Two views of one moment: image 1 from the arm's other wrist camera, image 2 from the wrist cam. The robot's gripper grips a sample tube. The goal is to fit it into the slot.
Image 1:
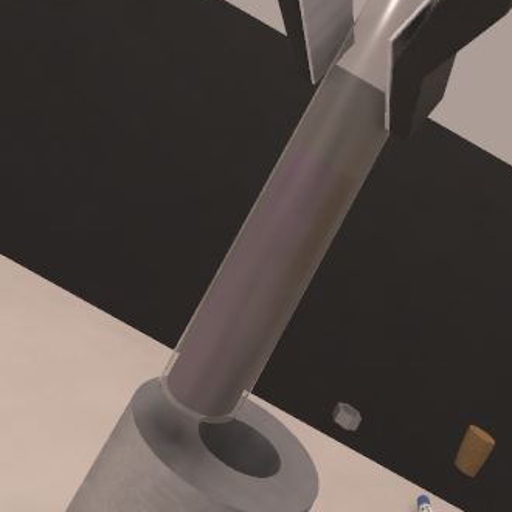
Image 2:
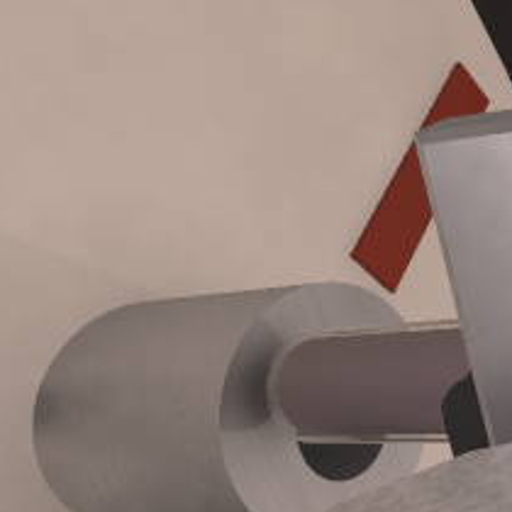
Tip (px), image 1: (198, 397)
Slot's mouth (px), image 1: (240, 444)
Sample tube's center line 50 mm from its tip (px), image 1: (289, 230)
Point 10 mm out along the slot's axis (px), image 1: (258, 411)
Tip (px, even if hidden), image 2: (314, 386)
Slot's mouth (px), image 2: (344, 423)
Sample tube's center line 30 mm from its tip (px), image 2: (422, 382)
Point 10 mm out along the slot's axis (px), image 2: (378, 422)
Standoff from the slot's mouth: 7.6 mm
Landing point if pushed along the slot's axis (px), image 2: (287, 387)
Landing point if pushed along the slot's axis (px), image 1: (183, 423)
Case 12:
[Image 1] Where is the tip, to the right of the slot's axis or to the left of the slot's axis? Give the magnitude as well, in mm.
Left, 16.1 mm
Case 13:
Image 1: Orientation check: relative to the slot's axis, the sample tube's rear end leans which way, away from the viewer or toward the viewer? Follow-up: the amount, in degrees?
Toward, 2°
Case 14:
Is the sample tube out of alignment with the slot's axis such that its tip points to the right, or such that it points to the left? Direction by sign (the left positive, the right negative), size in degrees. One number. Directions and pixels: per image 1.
-1
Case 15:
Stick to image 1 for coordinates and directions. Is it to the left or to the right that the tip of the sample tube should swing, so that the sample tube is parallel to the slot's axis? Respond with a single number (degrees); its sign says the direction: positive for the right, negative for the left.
-1
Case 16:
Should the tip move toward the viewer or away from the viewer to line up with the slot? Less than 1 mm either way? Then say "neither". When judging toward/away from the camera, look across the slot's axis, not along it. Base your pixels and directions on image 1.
Away
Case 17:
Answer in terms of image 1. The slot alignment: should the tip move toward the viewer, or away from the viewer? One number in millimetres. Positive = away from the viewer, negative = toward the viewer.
5.7
